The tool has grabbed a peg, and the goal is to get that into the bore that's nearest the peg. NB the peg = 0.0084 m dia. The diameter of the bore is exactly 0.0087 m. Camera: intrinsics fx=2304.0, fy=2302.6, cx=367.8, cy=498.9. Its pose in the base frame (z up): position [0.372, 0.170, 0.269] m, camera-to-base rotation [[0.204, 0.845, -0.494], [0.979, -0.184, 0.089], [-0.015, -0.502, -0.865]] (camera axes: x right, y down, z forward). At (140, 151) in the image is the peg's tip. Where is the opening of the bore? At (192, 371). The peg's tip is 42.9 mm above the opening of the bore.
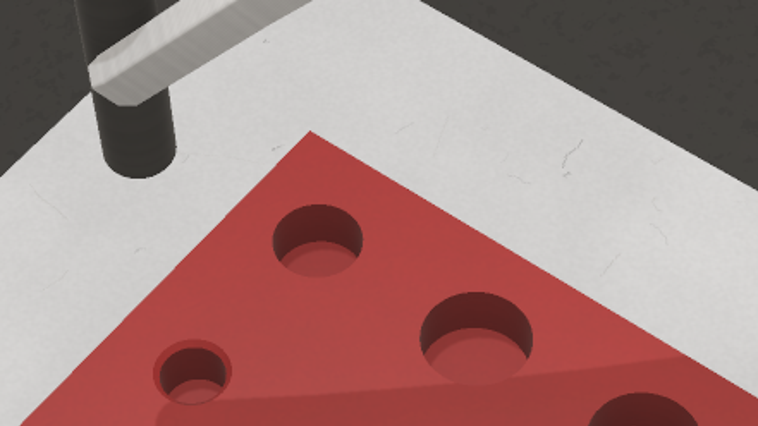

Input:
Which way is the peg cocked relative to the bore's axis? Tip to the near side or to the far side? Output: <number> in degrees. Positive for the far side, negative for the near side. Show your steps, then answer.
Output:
If it were straight, the peg would be seen about 39° from end-on
It's seen about 37° from end-on
Its tail end leans 39 - 37 = 2° to the near side, so its tip points to the far side
Answer: 2

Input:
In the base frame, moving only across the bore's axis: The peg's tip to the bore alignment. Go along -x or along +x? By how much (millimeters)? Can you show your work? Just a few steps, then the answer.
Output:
Move right ≈ 2.2 mm, along [0.04, 1.00, 0.00]
Move to the far side ≈ -2.2 mm, along [-1.00, 0.04, 0.00]
x: 2.2 × 0.04 + -2.2 × -1.0 = 2.3 mm
Answer: +x, 2.3 mm

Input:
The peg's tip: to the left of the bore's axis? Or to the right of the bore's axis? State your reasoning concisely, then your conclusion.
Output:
Tip at (140, 151), bore at (192, 371)
Gap along the axis ≈ 42.9 mm
Pushed straight in, it lands at (173, 360)
Its miss has a component of 17.0 px left
Scale that way ≈ 7.74 px/mm
Offset = 17.0 / 7.74 = 2.2 mm
Answer: left

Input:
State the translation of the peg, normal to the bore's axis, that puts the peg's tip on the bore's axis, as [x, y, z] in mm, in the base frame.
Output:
[2.3, 2.1, 0.0]

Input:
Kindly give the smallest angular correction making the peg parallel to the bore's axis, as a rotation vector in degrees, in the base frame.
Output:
[0, -2, 0]

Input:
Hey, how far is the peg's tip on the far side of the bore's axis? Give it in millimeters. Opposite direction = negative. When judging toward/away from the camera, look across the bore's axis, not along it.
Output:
2.2

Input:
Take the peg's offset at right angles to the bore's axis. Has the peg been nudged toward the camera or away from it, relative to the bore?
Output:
Away from it

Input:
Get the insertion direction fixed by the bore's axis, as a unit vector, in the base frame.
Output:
[0.00, 0.00, -1.00]

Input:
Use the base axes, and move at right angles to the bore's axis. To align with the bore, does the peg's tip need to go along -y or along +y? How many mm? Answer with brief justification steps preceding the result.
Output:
Move right ≈ 2.2 mm, along [0.04, 1.00, 0.00]
Move to the far side ≈ -2.2 mm, along [-1.00, 0.04, 0.00]
y: 2.2 × 1.0 + -2.2 × 0.04 = 2.1 mm
Answer: +y, 2.1 mm
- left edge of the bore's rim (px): (159, 376)
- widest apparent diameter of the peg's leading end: 65 px
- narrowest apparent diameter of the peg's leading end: 52 px
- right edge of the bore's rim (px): (225, 367)
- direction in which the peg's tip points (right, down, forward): [0.01, 0.47, 0.88]
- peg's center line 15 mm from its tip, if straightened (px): (126, 63)
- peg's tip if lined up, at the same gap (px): (161, 163)
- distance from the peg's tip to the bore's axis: 3.1 mm
